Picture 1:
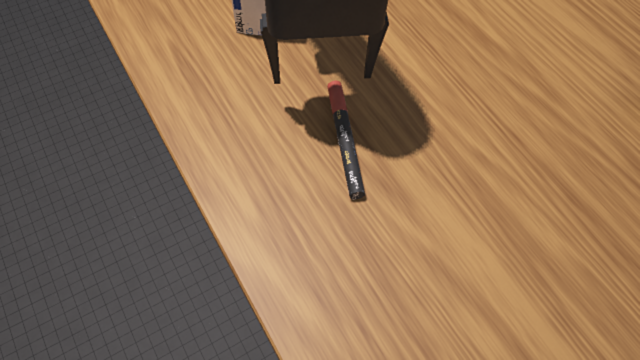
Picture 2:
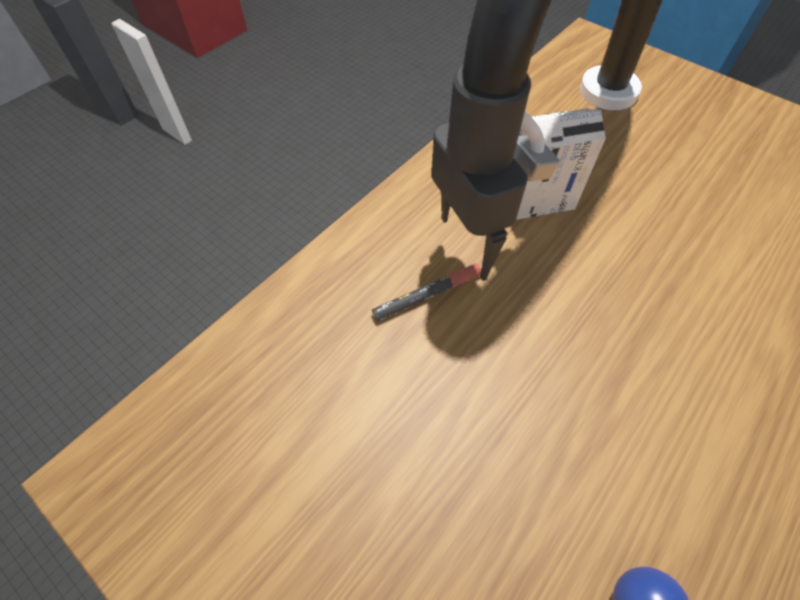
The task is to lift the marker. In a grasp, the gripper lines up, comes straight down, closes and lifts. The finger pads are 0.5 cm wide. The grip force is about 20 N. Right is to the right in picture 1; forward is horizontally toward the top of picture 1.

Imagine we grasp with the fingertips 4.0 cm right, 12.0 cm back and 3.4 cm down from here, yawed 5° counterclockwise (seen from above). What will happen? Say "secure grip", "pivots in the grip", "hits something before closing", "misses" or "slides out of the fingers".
secure grip
